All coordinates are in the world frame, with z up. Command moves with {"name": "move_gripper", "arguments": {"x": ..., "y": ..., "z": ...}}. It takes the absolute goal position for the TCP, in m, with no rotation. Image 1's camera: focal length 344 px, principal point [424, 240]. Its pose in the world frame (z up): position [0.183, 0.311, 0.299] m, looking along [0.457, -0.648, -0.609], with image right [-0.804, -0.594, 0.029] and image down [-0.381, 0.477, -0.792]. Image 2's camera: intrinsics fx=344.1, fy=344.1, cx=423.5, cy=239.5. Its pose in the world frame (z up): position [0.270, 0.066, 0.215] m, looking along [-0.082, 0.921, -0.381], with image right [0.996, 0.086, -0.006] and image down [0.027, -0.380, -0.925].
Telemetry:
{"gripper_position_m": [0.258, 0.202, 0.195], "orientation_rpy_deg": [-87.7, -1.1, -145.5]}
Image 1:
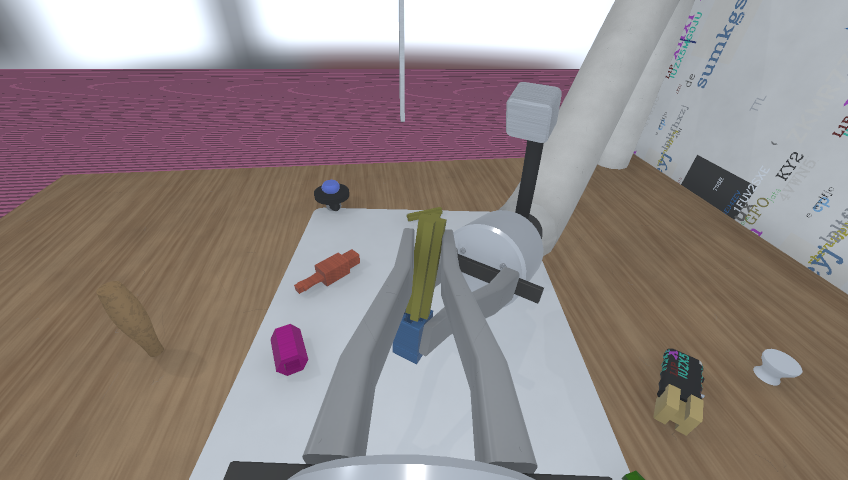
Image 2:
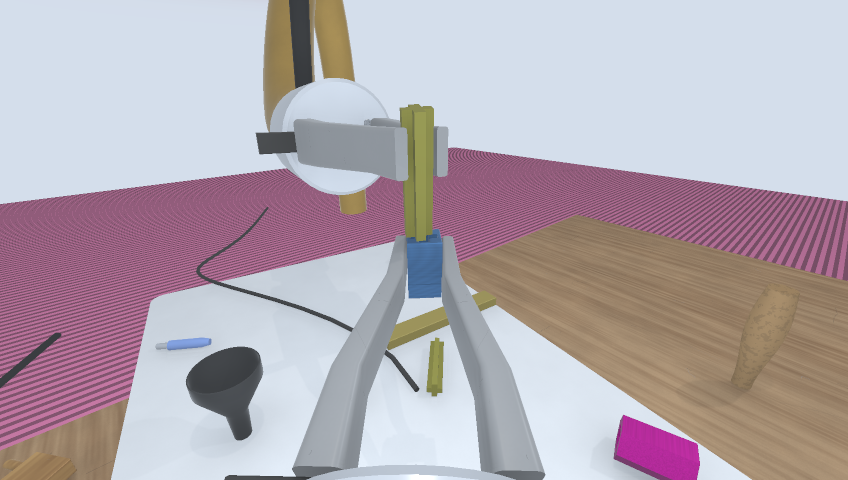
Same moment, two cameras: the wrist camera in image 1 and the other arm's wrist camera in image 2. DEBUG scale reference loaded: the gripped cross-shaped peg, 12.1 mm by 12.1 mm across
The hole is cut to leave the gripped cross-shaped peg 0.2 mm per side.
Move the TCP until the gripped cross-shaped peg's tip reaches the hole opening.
{"name": "move_gripper", "arguments": {"x": 0.260, "y": 0.203, "z": 0.194}}
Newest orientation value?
[-87.7, -1.1, -145.5]
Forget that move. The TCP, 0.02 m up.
{"name": "move_gripper", "arguments": {"x": 0.258, "y": 0.202, "z": 0.215}}
